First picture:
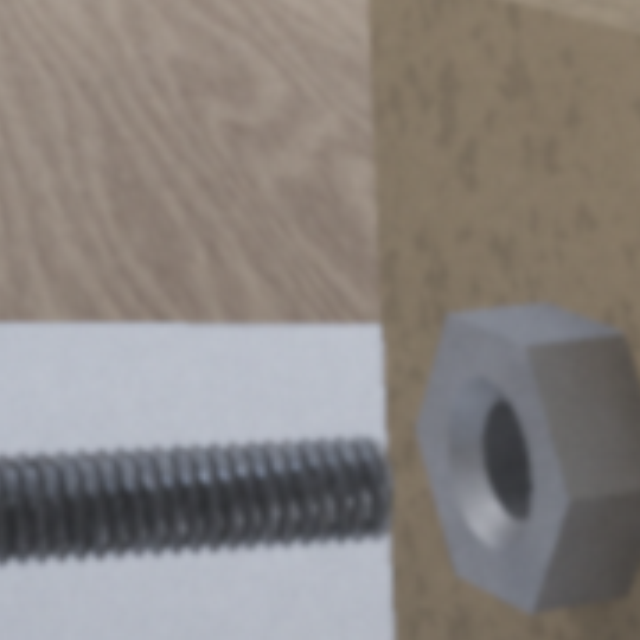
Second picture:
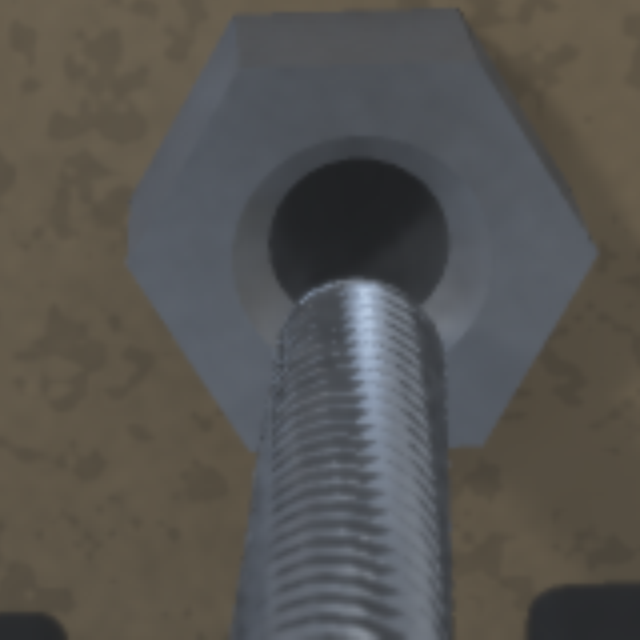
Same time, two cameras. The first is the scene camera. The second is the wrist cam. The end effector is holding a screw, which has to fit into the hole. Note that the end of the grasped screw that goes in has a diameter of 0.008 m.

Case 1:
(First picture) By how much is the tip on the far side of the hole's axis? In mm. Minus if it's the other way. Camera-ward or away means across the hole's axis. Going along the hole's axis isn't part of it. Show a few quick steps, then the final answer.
The first picture: tip at (376, 488), hole at (489, 463)
The second picture: tip at (359, 356), hole at (362, 259)
Let g be the gap along the axis, d the offset away from the first picture's camera, and s the offset downward in the first picture
s ≈ 0.6 mm
In the first picture it looks 8.3 mm out along the axis: 0.89 g + 0.46 d = 8.3
In the second picture it looks -0.9 mm across the axis (right is positive): -0.99 d + 0.14 s = -0.9
Solving: g = 8.8 mm, d = 1.0 mm
So: 1.0
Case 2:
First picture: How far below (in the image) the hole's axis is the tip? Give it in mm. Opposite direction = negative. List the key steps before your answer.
Tip at (376, 488), hole at (489, 463)
Gap along the axis ≈ 8.8 mm
Pushed straight in, it lands at (484, 472)
Its miss has a component of 8.1 px down in the image
Scale that way ≈ 13.54 px/mm
Offset = 8.1 / 13.54 = 0.6 mm
So: 0.6
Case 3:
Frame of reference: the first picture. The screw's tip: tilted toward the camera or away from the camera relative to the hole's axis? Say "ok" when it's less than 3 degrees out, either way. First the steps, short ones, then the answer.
If it were straight, the screw would be seen about 65° from end-on
It's seen about 69° from end-on
Its tail end leans 69 - 65 = 4° away from the camera, so its tip points toward the camera
So: toward
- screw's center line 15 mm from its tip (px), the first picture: (173, 500)
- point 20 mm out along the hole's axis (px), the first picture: (236, 500)
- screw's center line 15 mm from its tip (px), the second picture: (350, 508)
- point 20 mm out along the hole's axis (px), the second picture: (399, 459)
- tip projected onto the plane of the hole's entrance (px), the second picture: (345, 276)
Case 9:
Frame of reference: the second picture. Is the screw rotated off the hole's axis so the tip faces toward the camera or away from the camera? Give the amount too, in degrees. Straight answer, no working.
4 degrees away
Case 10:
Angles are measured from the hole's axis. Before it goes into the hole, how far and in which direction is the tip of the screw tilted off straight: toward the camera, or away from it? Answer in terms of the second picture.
4° away from the camera
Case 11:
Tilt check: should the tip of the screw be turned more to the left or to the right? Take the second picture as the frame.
left
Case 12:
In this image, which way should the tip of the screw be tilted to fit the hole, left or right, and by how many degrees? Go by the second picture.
Left, 5 degrees
